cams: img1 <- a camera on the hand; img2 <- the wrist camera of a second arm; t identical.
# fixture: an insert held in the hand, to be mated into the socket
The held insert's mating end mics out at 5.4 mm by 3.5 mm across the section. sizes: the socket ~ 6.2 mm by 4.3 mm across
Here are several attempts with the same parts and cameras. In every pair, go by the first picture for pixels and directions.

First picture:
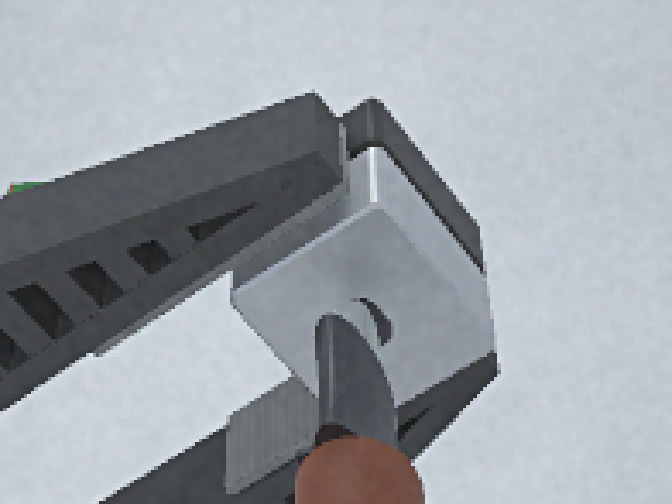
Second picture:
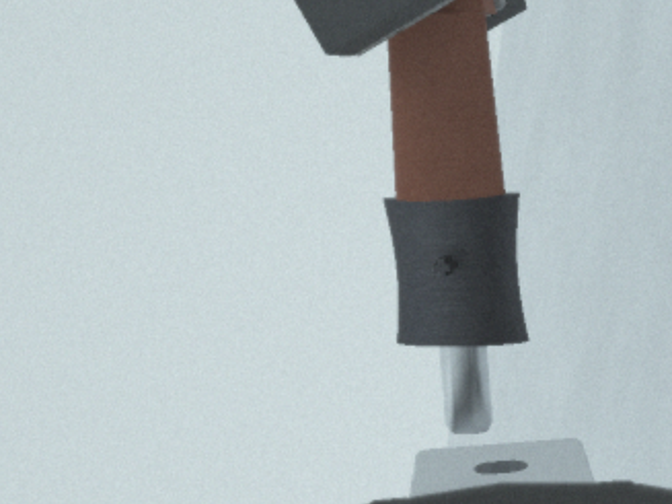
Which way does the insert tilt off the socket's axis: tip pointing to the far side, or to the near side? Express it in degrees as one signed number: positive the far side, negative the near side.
0
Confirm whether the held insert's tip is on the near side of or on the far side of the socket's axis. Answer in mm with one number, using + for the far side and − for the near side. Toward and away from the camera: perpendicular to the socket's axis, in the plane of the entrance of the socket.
-3
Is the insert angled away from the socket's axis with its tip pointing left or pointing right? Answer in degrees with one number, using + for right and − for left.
0
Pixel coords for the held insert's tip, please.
(354, 319)
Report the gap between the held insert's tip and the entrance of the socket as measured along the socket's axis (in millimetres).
4 mm

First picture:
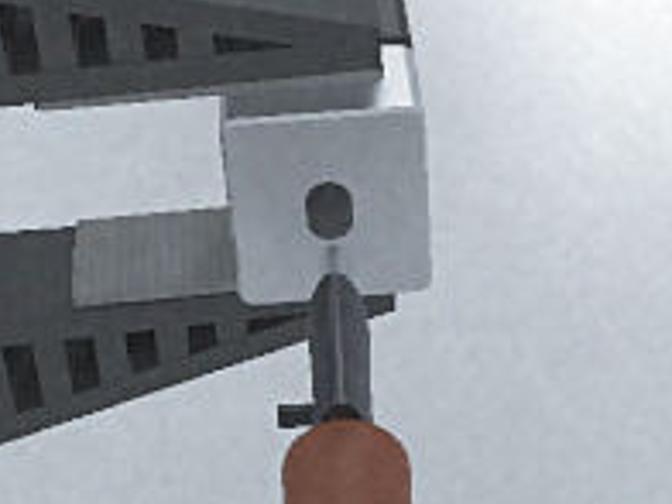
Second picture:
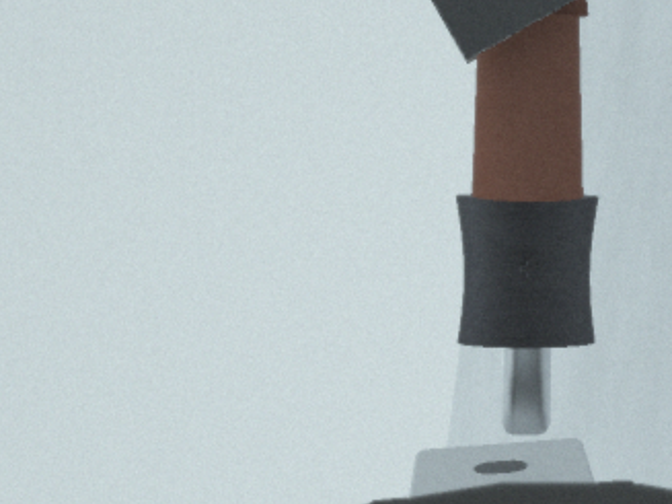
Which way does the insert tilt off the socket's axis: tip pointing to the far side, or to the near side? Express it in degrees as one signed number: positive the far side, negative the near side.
-4
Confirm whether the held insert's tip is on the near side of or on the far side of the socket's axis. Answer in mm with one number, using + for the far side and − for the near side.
3
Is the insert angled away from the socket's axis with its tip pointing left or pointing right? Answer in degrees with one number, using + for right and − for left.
1
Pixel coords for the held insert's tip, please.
(335, 264)
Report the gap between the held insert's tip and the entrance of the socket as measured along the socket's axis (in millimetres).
4 mm

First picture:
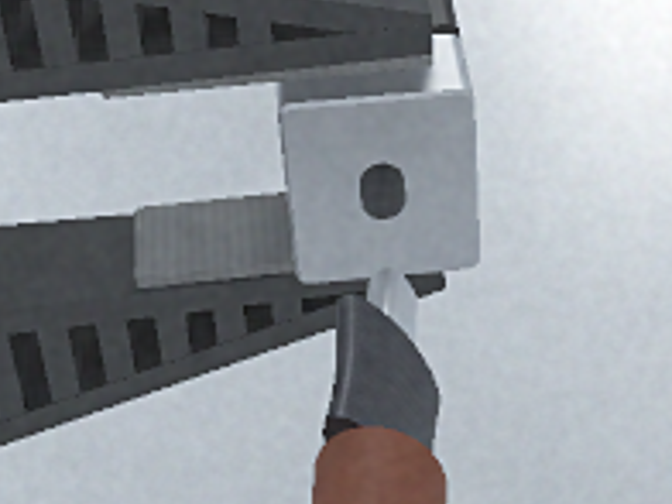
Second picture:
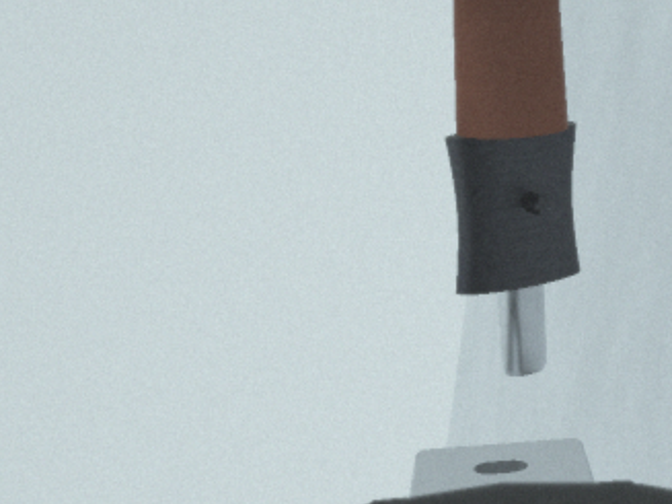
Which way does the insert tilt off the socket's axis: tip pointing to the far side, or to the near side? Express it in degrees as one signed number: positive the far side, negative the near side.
0
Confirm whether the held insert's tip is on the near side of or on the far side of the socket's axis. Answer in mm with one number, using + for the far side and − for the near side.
3
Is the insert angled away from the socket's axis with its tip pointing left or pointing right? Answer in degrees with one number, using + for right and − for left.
7
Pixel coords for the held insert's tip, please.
(393, 287)
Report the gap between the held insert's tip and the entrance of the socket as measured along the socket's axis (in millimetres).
11 mm
